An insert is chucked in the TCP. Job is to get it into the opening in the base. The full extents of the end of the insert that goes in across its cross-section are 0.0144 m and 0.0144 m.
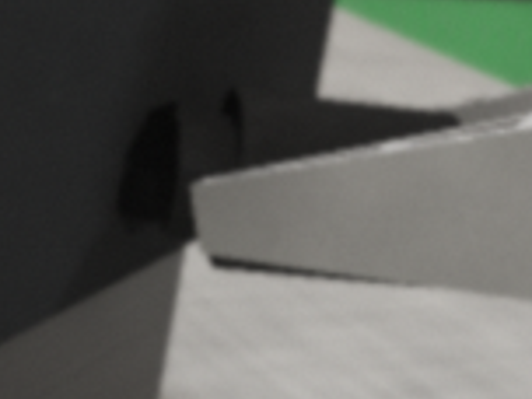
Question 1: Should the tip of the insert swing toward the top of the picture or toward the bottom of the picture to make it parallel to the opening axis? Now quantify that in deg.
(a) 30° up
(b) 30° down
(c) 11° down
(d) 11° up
d
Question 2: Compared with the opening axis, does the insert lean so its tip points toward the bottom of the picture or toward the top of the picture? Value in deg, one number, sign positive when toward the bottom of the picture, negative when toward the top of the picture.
11
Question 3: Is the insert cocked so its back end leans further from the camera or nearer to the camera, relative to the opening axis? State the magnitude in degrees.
Further, 33°
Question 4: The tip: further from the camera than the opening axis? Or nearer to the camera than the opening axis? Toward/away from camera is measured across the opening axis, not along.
Nearer
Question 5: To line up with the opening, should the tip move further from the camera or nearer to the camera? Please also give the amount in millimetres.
Further, 4.1 mm
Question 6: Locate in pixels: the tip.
[168, 173]
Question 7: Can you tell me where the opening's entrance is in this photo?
[152, 168]
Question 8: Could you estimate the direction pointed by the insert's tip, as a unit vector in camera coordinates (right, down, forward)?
[-0.97, -0.10, -0.22]
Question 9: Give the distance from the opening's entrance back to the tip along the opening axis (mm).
4.1 mm
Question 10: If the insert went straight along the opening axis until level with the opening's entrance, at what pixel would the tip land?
[139, 164]
